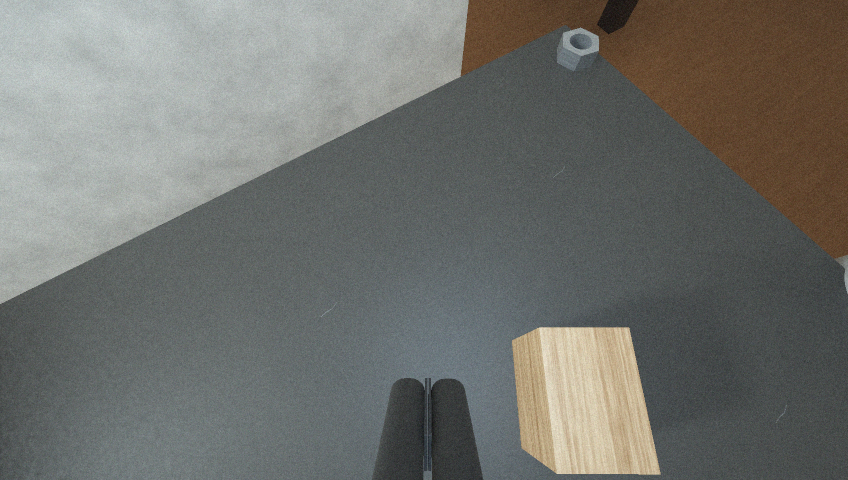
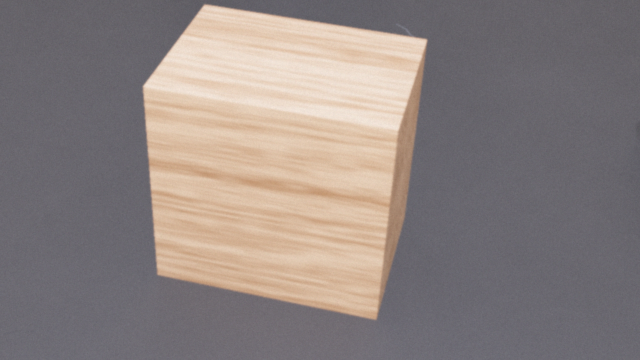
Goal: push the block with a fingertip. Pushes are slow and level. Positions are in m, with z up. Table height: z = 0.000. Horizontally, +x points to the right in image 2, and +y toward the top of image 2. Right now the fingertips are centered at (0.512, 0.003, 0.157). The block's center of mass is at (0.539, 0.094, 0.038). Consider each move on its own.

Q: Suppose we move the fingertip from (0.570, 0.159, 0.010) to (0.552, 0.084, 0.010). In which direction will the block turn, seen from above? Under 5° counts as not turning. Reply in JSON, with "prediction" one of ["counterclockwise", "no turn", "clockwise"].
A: {"prediction": "clockwise"}

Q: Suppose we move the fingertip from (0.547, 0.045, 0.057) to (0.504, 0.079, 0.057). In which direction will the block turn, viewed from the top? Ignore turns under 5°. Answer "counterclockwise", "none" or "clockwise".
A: clockwise

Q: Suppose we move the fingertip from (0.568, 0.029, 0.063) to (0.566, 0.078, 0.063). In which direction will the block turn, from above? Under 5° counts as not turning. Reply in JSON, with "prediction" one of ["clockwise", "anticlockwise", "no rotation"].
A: {"prediction": "anticlockwise"}
